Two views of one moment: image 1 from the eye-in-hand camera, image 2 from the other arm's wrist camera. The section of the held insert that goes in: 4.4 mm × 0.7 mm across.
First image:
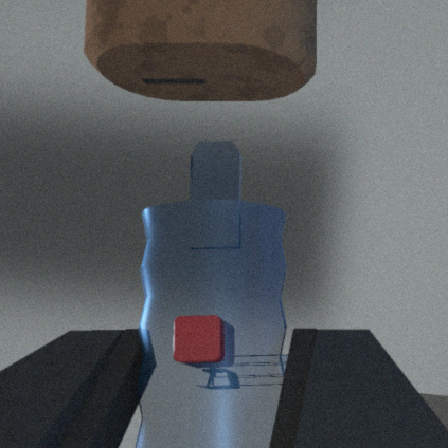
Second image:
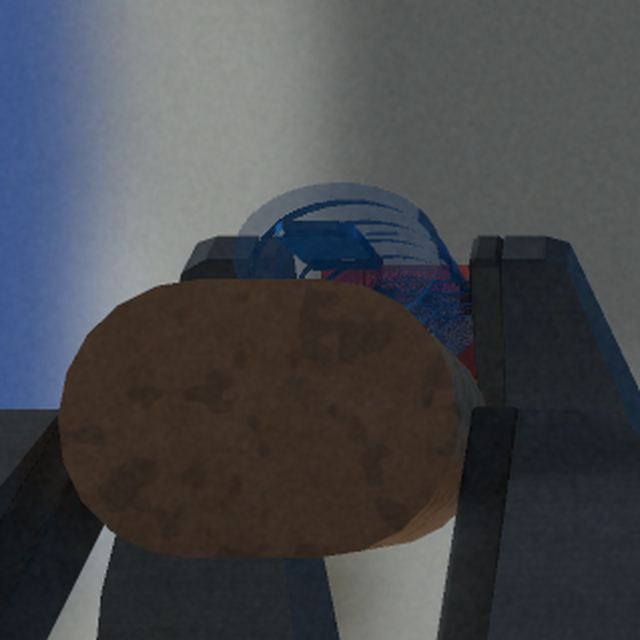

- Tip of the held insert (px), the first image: [216, 141]
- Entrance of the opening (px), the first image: [174, 81]
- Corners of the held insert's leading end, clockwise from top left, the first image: [198, 141], [233, 140], [234, 142], [199, 143]
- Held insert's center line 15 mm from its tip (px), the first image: [213, 306]
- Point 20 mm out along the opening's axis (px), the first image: [165, 345]
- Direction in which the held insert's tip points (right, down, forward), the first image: [-0.03, -0.98, 0.17]
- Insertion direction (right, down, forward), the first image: [-0.01, -0.99, 0.12]
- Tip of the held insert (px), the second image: [309, 225]
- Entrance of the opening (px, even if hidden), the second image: [288, 415]
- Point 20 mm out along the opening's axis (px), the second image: [357, 434]
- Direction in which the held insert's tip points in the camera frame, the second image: [-0.02, -0.14, -0.99]
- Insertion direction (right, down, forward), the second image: [0.00, -0.09, -1.00]
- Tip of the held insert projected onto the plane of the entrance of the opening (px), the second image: [305, 221]
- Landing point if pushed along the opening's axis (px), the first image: [216, 131]

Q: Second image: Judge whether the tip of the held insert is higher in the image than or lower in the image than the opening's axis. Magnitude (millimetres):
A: 10.5 mm higher

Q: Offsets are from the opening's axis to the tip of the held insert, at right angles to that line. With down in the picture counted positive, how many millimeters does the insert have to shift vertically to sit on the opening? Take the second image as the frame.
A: 10.5 mm

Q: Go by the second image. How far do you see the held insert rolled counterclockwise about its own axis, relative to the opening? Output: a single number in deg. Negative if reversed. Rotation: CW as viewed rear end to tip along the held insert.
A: 0

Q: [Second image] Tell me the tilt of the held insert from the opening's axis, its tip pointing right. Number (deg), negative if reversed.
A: -1

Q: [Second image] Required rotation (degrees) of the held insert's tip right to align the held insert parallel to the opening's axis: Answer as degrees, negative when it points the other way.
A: 1

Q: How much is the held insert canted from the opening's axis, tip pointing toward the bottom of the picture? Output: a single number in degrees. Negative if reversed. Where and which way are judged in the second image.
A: -3

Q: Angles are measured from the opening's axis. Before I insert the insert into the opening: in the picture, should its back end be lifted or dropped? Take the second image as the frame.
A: Lifted

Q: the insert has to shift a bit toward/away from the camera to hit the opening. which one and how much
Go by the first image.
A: toward, 9.9 mm

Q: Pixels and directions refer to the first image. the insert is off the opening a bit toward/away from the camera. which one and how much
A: away, 9.9 mm
